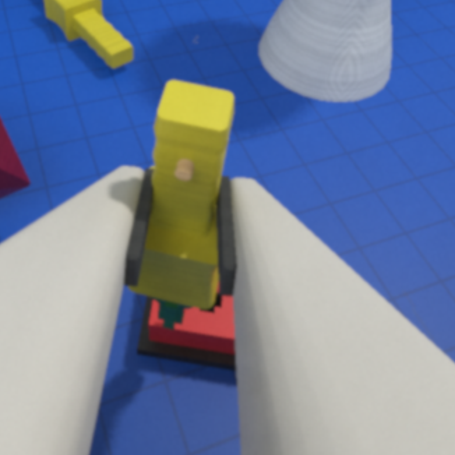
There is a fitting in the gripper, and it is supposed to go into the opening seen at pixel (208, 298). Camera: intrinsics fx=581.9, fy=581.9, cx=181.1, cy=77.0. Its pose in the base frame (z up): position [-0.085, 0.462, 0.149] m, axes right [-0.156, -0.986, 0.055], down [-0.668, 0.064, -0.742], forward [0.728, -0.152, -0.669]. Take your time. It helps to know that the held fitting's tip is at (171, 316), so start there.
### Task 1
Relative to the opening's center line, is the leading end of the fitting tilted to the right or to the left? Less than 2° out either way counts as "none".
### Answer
none
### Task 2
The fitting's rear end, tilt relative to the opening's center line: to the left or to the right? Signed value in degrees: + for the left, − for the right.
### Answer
-1
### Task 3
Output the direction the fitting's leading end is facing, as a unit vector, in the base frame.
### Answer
[0.08, -0.01, -1.00]
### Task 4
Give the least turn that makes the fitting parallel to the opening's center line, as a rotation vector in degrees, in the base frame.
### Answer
[-1, -1, 0]
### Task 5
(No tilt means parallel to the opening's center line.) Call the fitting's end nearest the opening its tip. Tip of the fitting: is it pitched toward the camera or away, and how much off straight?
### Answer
Toward, 2°
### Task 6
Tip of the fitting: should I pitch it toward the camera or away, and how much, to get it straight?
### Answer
Away, 2°
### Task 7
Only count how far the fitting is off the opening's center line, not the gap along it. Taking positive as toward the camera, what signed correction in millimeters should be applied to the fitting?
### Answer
-7.7 mm
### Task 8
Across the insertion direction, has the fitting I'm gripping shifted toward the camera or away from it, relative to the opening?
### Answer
It has shifted toward the camera.
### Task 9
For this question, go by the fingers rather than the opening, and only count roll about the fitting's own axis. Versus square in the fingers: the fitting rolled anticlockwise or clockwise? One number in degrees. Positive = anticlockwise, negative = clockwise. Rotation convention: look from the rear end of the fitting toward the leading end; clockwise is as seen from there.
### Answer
-8
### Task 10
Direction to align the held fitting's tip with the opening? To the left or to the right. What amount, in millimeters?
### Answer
right, 8.1 mm
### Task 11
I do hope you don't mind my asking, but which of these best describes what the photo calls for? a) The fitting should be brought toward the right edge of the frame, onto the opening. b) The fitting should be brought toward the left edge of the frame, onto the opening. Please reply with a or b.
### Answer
a
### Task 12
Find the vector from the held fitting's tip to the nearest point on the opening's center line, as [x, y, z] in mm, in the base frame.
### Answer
[4.9, -10.0, 0.9]
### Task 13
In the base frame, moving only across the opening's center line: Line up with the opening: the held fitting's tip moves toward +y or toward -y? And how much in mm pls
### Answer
-y, 10.0 mm
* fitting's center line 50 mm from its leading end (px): (184, 200)
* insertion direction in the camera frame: [-0.04, 0.66, 0.75]
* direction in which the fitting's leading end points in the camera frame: [-0.06, 0.68, 0.73]
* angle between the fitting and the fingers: 60°
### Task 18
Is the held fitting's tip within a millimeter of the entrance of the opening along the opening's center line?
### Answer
no
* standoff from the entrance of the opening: 5.6 mm
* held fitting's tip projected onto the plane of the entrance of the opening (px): (170, 325)
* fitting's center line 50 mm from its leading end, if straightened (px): (178, 207)
